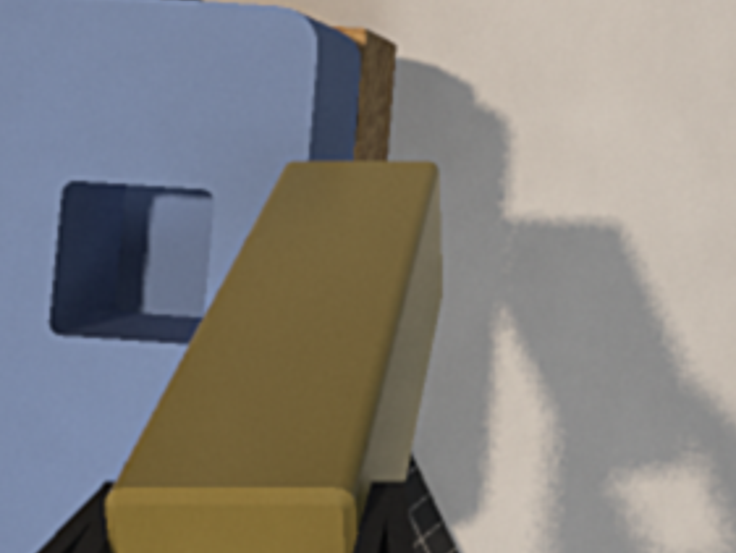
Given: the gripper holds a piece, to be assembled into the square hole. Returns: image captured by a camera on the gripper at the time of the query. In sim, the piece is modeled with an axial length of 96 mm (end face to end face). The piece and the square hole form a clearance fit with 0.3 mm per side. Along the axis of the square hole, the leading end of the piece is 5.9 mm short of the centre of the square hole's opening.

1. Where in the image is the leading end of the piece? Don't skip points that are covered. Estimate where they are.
(365, 230)
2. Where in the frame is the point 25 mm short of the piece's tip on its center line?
(341, 297)
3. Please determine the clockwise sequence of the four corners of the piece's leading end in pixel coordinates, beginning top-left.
(291, 164), (433, 164), (437, 293), (299, 293)
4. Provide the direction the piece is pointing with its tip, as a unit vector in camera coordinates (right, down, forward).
[0.00, -0.28, 0.96]
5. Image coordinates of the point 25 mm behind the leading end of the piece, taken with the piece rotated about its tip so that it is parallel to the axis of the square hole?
(340, 240)
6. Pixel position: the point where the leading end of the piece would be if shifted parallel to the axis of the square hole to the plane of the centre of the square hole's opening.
(370, 228)
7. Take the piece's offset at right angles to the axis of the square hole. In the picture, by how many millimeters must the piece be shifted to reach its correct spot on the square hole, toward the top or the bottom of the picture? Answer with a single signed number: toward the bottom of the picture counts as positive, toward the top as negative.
+6.0 mm
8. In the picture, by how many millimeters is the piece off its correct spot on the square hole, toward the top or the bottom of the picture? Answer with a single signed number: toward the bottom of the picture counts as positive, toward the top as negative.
-6.0 mm
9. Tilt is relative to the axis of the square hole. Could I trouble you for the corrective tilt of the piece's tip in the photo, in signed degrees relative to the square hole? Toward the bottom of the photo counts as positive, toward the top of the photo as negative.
+21°
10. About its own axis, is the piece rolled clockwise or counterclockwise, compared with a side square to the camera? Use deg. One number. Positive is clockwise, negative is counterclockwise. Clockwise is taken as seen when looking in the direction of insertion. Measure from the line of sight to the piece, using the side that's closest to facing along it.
-20
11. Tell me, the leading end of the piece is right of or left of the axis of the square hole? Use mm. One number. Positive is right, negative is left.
42.4
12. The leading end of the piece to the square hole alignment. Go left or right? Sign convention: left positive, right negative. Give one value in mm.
42.4
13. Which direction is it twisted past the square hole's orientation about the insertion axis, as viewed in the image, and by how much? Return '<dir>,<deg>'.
counterclockwise,4
